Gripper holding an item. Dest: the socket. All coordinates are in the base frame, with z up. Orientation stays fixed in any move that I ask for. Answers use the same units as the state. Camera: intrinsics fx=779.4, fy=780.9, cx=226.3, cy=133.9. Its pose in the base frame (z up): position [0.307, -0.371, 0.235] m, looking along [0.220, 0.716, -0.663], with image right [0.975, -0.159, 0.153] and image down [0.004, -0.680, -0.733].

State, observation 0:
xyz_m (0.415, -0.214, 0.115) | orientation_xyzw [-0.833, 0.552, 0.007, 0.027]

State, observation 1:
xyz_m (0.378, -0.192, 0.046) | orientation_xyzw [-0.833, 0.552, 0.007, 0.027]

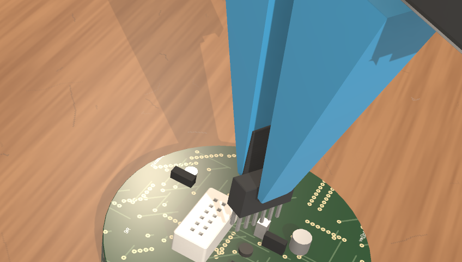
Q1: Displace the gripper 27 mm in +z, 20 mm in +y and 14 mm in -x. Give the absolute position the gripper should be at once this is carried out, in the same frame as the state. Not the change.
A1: (0.364, -0.172, 0.073)
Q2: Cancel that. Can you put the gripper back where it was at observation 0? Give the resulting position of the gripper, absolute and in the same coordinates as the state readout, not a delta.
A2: (0.415, -0.214, 0.115)
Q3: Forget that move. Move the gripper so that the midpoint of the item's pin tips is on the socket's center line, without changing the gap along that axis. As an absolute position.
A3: (0.364, -0.182, 0.046)
